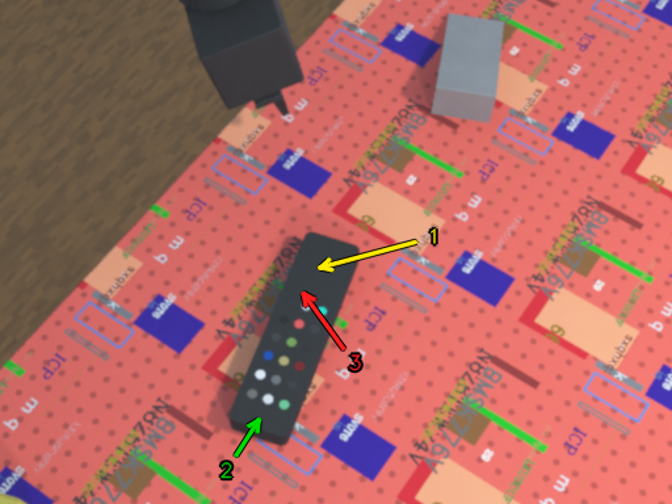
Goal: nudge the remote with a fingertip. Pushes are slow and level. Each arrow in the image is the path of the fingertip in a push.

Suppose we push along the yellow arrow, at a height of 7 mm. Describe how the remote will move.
It slides, and turns counterclockwise by about 15° (seen from above).
